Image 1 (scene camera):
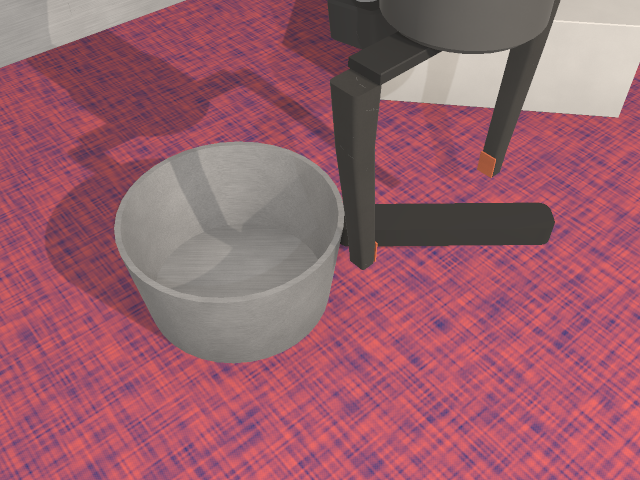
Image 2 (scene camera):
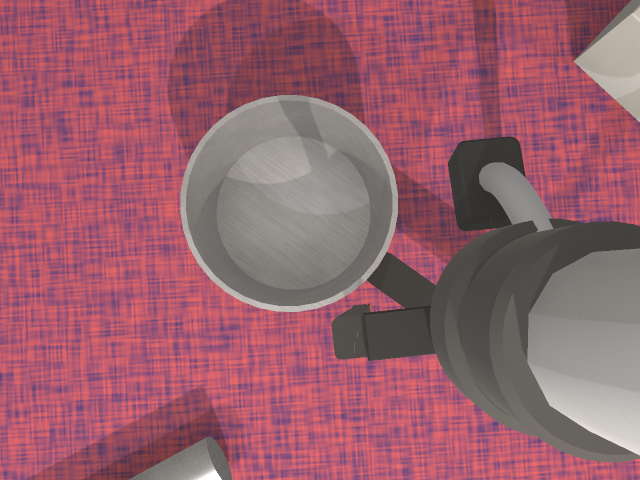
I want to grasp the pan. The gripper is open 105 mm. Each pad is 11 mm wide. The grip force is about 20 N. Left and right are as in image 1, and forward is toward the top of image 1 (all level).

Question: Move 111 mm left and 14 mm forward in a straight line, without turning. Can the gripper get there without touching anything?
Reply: No.
